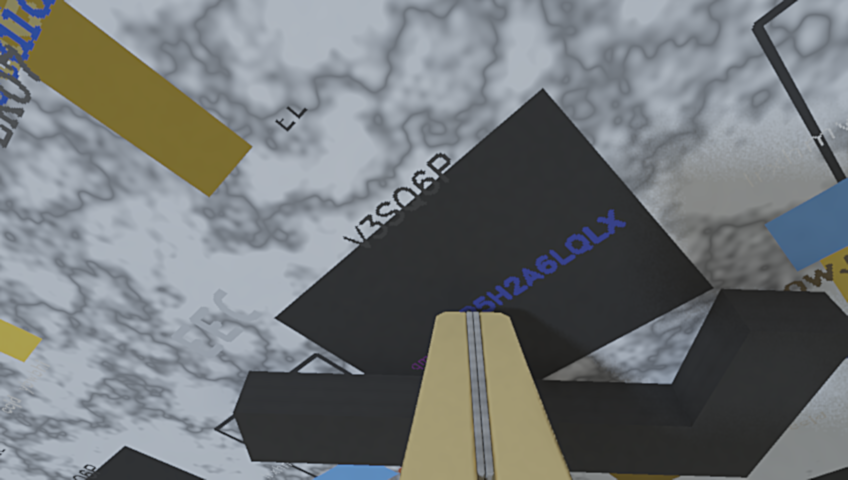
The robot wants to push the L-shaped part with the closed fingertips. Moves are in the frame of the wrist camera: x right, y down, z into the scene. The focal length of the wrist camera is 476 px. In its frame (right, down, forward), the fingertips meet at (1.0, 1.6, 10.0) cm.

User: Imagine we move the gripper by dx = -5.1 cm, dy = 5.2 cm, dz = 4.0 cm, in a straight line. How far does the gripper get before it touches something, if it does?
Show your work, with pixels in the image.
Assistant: Path of the gripper's tip: (472, 318) to (286, 473)
Height above the table: 0.6 cm to 0.6 cm
After 3.3 cm, a finger hits the L-shaped part at (350, 417).
Answer: About 3.3 cm
